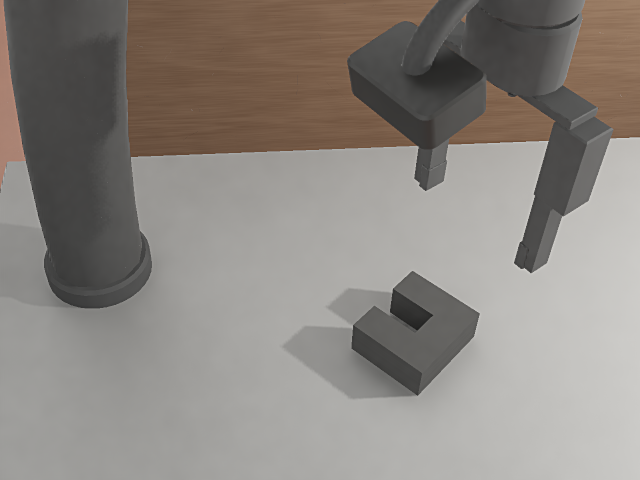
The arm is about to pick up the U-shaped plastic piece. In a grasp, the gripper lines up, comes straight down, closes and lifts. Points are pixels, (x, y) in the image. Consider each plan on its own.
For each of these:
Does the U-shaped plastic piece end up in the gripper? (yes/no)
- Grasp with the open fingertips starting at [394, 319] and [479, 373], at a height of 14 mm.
yes
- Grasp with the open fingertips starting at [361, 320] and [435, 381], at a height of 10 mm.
yes
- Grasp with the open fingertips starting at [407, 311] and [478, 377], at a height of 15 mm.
no
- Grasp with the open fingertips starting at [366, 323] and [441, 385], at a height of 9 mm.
yes
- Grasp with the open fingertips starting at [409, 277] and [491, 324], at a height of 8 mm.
no
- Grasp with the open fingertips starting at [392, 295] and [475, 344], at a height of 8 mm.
yes
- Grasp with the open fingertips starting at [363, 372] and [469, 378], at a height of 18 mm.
no
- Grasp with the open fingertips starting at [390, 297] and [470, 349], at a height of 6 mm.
yes
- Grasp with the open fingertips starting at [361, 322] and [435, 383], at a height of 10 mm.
yes
